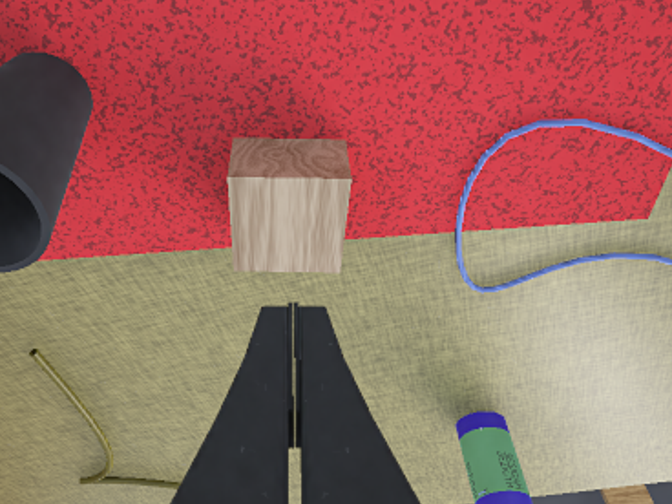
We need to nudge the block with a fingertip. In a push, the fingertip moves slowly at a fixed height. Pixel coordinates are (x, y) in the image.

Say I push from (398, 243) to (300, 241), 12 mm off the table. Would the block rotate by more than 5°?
Yes
